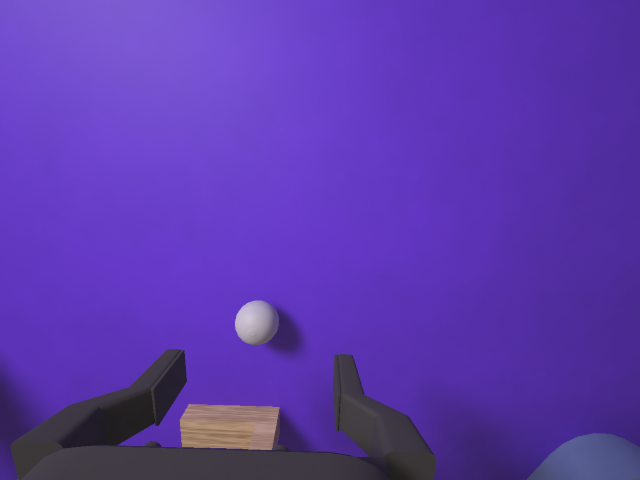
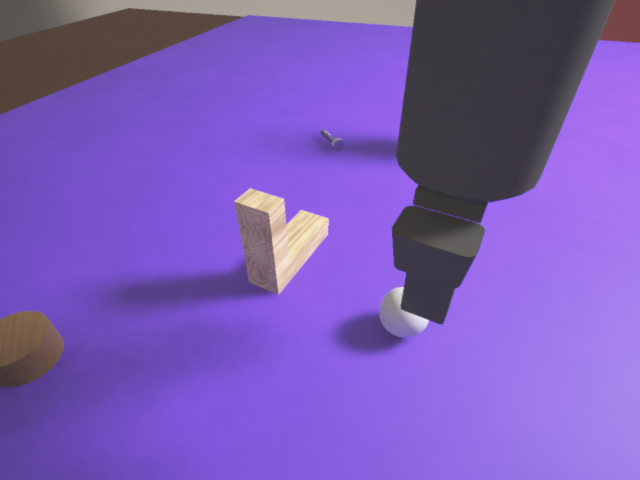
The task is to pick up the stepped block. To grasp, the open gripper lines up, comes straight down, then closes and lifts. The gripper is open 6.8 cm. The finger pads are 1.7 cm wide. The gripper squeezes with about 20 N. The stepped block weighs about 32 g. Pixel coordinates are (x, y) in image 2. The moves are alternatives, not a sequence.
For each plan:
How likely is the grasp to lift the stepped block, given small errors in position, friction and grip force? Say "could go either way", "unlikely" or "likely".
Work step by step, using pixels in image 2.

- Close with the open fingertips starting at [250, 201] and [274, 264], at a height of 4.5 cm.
Way in: clear.
The fingers overlap it by 2.5 cm from their tips.
Width at the pads: 2.9 cm
Once gripped, the pads press on it head-on.
Weight: about 32 g
Center of mass: [280, 243], 1.7 cm horizontally from the middle of where it's gripped
The pads can hold that.
Answer: likely

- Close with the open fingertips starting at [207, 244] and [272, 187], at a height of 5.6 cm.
Way in: clear.
The fingers overlap it by 1.4 cm from their tips.
Width at the pads: 1.5 cm
Once gripped, the pads press on it head-on.
Weight: about 32 g
Center of mass: [280, 243], 2.0 cm horizontally from the middle of where it's gripped
The pads can hold that.
Answer: likely

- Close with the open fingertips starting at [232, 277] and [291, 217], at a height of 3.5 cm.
Way in: clear.
The fingers overlap it by 3.6 cm from their tips.
Width at the pads: 1.5 cm
Once gripped, the pads press on it head-on.
Weight: about 32 g
Center of mass: [280, 243], 1.7 cm horizontally from the middle of where it's gripped
The pads can hold that.
Answer: likely

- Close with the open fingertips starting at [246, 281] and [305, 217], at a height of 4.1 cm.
Way in: clear.
The fingers overlap it by 2.9 cm from their tips.
Width at the pads: 1.6 cm
Once gripped, the pads press on it head-on.
Weight: about 32 g
Center of mass: [280, 243], 2.0 cm horizontally from the middle of where it's gripped
The pads can hold that.
Answer: likely

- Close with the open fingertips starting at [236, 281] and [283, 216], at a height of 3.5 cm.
Way in: clear.
The fingers overlap it by 3.6 cm from their tips.
Width at the pads: 1.7 cm
Once gripped, the pads press on it head-on.
Weight: about 32 g
Center of mass: [280, 243], 1.7 cm horizontally from the middle of where it's gripped
The pads can hold that.
Answer: likely

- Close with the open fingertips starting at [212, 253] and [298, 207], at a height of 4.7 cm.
Way in: clear.
The fingers overlap it by 2.4 cm from their tips.
Width at the pads: 2.1 cm
Once gripped, the pads press on it head-on.
Weight: about 32 g
Center of mass: [280, 243], 1.8 cm horizontally from the middle of where it's gripped
The pads can hold that.
Answer: likely
